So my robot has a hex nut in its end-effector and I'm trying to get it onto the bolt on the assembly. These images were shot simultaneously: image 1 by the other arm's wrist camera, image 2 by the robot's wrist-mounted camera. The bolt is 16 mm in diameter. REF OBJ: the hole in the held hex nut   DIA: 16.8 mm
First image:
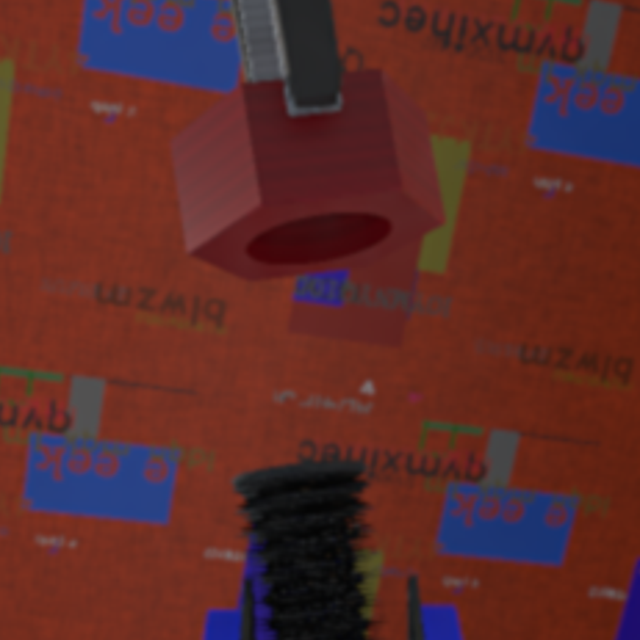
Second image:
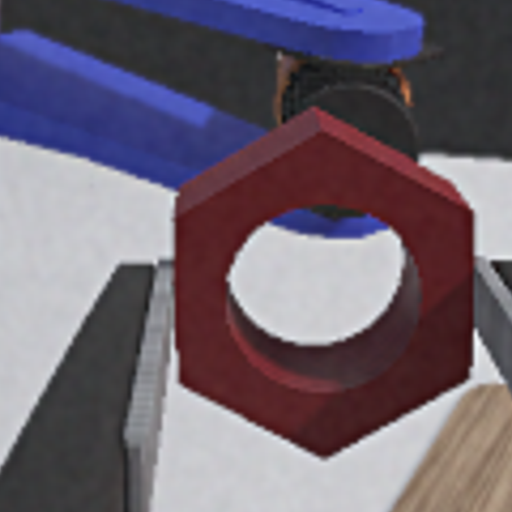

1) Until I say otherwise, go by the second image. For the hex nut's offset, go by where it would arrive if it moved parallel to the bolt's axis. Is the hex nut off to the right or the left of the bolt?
It's off to the left.
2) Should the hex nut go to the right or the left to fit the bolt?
It should go to the right.
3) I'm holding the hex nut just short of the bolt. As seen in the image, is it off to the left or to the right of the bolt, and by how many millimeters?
To the left, 4.2 mm
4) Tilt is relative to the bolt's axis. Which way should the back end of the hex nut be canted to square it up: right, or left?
It should be canted left.
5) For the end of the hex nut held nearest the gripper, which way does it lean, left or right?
right
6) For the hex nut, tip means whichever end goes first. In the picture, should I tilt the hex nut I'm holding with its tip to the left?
No
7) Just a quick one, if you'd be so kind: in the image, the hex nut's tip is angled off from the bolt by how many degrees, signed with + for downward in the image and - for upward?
+2°
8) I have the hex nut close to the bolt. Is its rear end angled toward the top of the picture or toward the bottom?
Top
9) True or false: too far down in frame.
True
